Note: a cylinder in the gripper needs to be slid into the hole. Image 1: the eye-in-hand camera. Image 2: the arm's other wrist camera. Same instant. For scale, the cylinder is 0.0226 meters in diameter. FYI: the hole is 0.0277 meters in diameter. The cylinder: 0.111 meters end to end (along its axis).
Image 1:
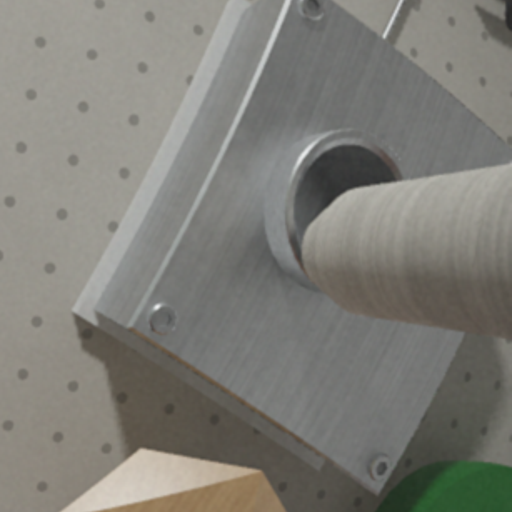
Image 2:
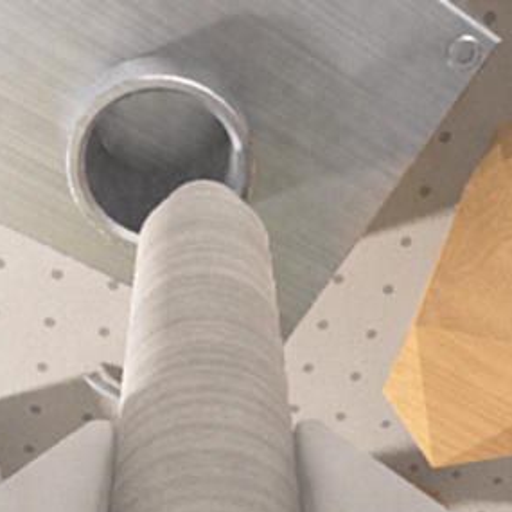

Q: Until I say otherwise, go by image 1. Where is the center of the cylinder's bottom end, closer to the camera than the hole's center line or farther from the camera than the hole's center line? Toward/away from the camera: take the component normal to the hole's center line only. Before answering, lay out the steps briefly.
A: Image 1: tip at x=332, y=251, hole at x=354, y=213
Image 2: tip at x=204, y=219, hole at x=161, y=171
Let g be the gap along the axis, d the offset away from image 1's camera, and s the offset downward in image 1
s ≈ 7.6 mm
In image 1 it looks -4.6 mm out along the axis: 0.51 g + 0.86 d - 0.04 s = -4.6
In image 2 it looks 8.4 mm out along the axis: 0.38 g - 0.93 d + 0.02 s = 8.4
Solving: g = 3.9 mm, d = -7.3 mm
Final answer: closer

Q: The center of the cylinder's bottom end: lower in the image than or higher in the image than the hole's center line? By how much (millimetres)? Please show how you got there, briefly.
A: Tip at x=332, y=251, hole at x=354, y=213
Gap along the axis ≈ 3.9 mm
Pushed straight in, it lands at x=324, y=250
Its miss has a component of 38.9 px down in the image
Scale that way ≈ 5.09 px/mm
Offset = 38.9 / 5.09 = 7.6 mm
Final answer: lower, 7.6 mm

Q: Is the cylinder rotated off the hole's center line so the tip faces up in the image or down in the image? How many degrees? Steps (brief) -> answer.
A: Tip at x=332, y=251
50 mm back along its center line: x=486, y=251
If it were straight, that would be at x=484, y=267
The difference has a component of 15.4 px up in the image
At about 7.35 px/mm, that's 15.4 / 7.35 = 2.1 mm
Its rear end leans asin(2.1 / 50) = 2° that way, so its tip points down in the image
Final answer: down, 2°
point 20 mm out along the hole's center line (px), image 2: x=163, y=218
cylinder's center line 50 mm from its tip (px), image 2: x=205, y=368
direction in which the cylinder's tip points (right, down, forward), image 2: [-0.08, -0.60, 0.80]
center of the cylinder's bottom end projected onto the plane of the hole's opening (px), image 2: x=203, y=210

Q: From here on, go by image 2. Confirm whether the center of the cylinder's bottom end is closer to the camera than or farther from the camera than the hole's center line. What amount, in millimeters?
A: farther, 7.9 mm

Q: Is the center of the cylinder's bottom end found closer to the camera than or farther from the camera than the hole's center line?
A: farther
